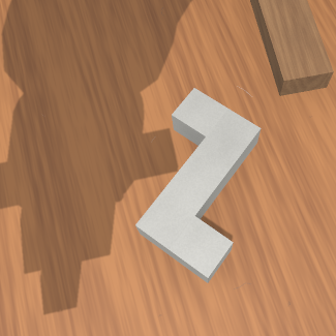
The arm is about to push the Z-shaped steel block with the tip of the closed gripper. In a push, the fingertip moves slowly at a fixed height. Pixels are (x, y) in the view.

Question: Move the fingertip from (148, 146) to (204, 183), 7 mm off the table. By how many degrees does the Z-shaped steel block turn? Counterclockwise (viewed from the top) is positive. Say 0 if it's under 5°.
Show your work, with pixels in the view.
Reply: In the view, it goes mostly right.
The center of mass is at (200, 181).
The push's line passes through the center of mass.
Pushing right, through the center of mass, slides it with almost no turn.
Answer: 0
